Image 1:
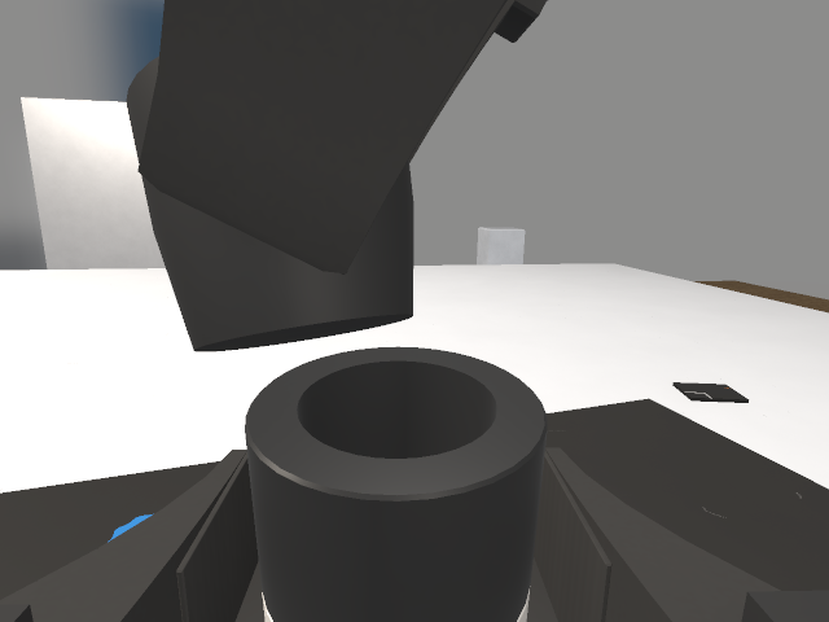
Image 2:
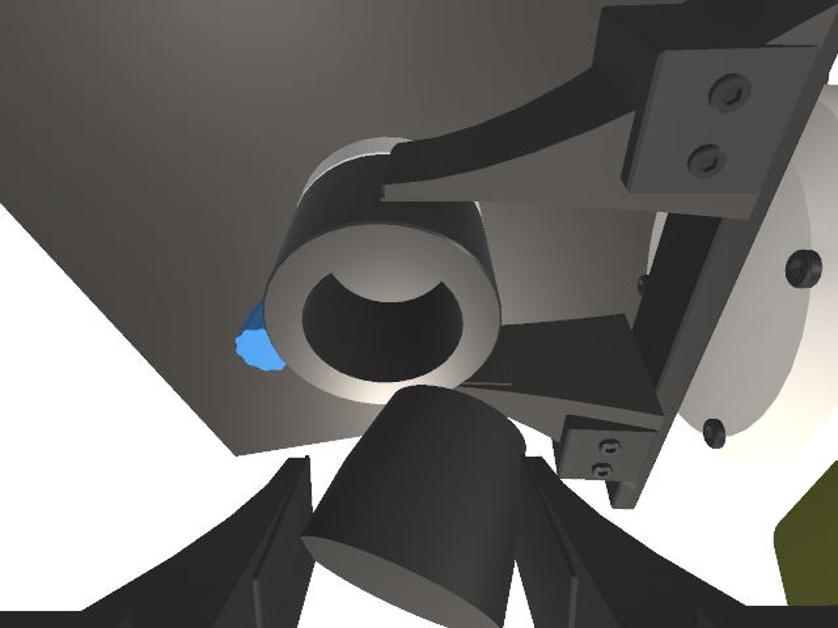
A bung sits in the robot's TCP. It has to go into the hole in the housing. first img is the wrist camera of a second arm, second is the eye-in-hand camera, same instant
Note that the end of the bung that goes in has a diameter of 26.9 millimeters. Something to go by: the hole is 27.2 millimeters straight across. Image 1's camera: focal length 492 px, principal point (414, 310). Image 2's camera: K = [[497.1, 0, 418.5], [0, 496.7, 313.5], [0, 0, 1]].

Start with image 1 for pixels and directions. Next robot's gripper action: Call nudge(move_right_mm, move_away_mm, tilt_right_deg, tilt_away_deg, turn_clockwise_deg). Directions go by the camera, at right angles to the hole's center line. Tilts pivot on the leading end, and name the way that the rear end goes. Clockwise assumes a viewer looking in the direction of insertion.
nudge(10.4, 10.6, 8, -23, 0)
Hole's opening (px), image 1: (397, 400)
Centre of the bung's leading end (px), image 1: (308, 333)
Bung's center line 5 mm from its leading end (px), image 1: (301, 288)
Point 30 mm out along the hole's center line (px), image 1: (398, 175)
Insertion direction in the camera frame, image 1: [-0.01, 0.95, 0.31]
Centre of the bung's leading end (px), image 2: (455, 428)
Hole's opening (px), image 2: (383, 327)
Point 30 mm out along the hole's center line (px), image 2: (371, 487)
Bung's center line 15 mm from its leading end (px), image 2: (421, 518)
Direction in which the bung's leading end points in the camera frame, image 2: [0.37, -0.72, 0.59]
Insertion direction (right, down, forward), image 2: [-0.01, -0.63, 0.77]
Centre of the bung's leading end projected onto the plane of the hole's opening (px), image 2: (450, 365)
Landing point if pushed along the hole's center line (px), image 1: (315, 448)
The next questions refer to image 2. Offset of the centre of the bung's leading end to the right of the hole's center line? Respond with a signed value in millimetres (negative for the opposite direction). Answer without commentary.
12
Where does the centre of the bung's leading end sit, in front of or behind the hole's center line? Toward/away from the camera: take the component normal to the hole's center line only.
Behind
